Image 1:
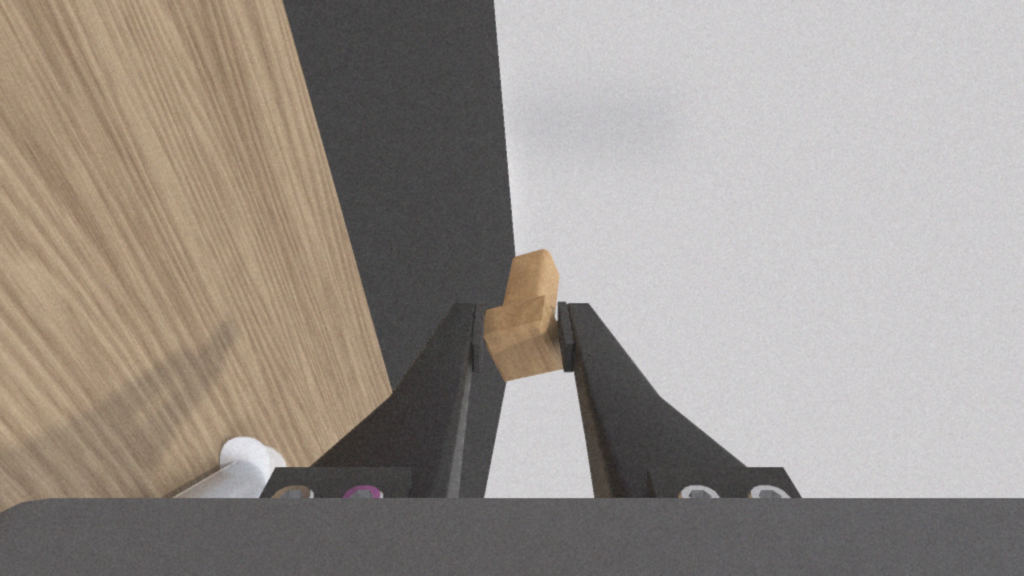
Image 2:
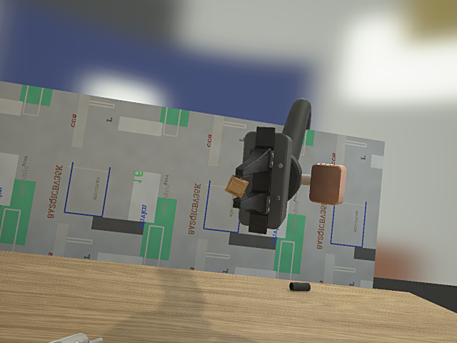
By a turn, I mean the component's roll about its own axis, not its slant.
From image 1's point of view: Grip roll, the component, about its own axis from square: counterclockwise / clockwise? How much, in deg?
Counterclockwise, 22°

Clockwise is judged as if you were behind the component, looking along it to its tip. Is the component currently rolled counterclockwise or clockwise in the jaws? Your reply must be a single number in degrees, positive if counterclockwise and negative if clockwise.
+22
